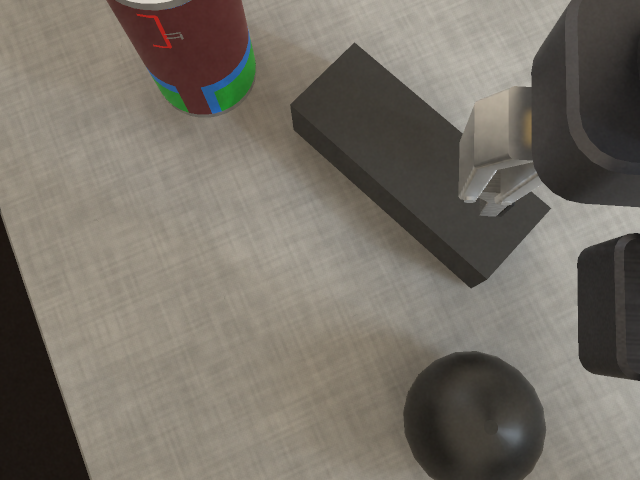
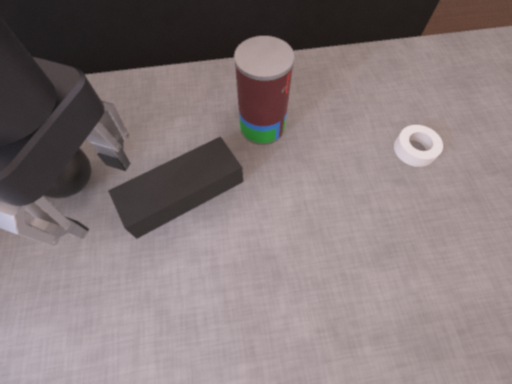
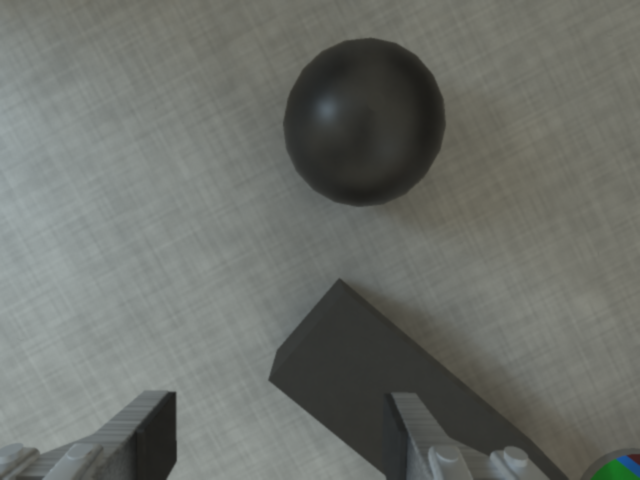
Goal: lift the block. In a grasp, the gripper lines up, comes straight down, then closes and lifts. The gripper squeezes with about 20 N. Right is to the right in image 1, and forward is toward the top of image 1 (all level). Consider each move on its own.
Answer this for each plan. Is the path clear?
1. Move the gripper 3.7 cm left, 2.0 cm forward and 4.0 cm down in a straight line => Yes
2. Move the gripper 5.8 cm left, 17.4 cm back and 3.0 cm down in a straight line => Yes
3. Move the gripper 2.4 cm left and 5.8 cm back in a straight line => Yes
